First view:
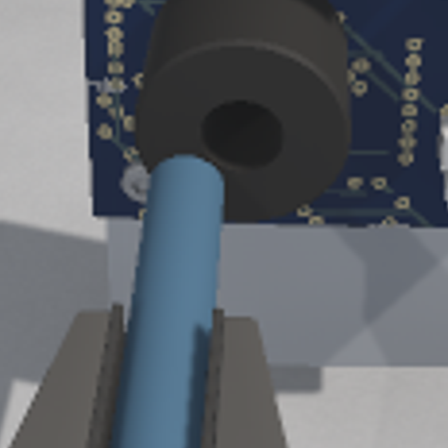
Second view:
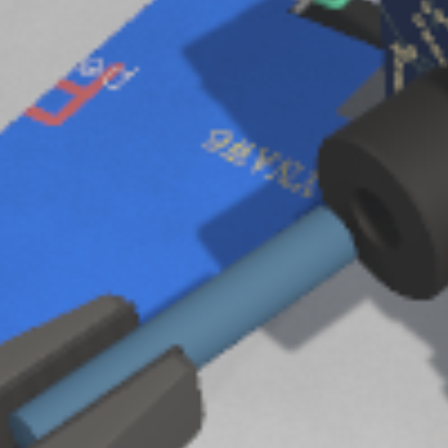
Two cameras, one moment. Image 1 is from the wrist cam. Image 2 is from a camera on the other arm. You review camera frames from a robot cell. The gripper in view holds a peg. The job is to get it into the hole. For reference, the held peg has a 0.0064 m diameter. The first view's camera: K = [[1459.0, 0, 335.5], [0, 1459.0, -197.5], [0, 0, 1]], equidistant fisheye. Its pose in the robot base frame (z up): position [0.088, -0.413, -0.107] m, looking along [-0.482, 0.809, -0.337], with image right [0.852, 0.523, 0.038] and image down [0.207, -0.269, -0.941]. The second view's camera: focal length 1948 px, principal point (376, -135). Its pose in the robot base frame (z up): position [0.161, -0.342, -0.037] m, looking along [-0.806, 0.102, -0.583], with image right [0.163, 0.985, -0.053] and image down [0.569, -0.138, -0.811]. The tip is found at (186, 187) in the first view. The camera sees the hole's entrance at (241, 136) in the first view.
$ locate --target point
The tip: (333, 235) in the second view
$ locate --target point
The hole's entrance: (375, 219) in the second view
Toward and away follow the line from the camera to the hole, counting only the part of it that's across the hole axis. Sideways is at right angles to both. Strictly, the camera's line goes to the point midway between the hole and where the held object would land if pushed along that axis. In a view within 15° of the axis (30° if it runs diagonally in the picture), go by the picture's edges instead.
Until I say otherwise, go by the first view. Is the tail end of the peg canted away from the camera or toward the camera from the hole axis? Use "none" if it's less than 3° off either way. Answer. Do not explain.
none

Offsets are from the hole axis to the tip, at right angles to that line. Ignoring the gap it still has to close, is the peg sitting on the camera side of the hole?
No

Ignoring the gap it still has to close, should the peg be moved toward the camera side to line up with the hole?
Yes
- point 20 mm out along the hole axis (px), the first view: (229, 284)
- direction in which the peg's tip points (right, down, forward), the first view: [-0.03, -0.33, 0.95]
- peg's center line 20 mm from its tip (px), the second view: (173, 345)
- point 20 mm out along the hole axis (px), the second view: (211, 332)
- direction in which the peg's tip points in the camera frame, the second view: [0.74, -0.41, 0.53]
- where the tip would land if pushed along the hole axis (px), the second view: (347, 226)
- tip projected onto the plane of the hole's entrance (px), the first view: (187, 176)
